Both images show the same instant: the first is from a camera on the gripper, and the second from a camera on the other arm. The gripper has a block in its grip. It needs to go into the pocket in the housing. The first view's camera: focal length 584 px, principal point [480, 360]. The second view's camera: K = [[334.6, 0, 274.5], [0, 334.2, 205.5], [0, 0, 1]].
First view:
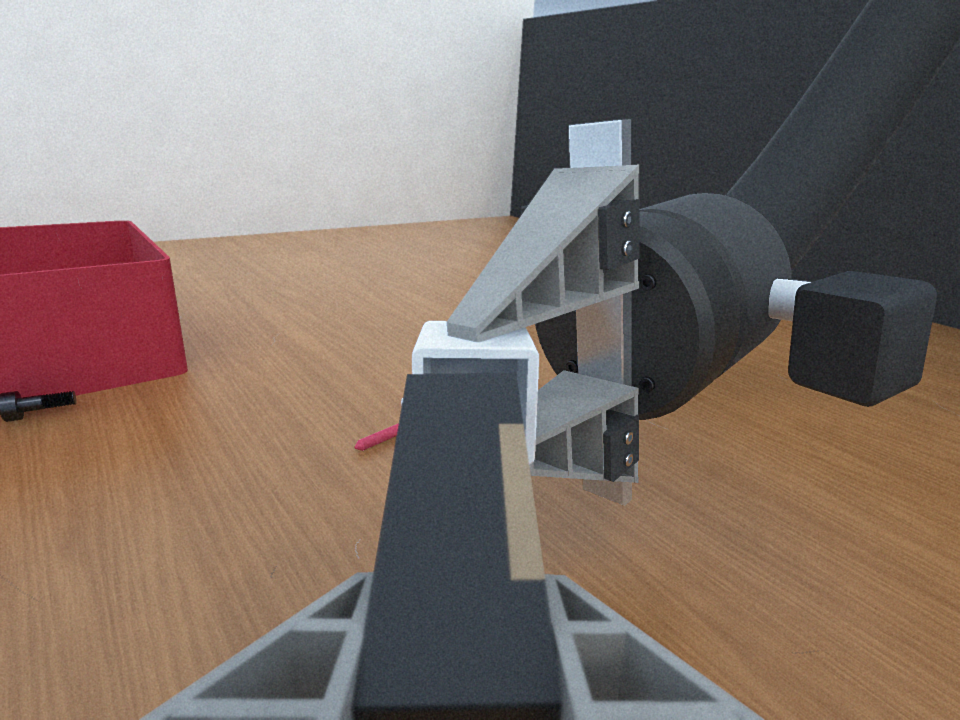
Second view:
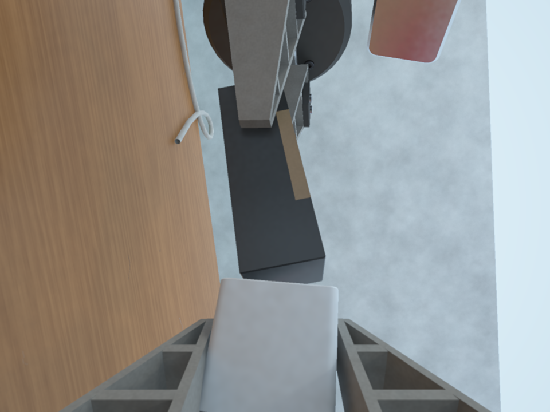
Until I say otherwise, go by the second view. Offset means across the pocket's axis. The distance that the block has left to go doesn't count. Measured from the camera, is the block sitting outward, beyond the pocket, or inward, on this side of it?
Outward
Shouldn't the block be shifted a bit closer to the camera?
Yes
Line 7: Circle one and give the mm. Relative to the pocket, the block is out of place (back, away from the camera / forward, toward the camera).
Back, away from the camera, 2.9 mm
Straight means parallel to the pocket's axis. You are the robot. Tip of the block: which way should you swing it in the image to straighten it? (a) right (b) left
b
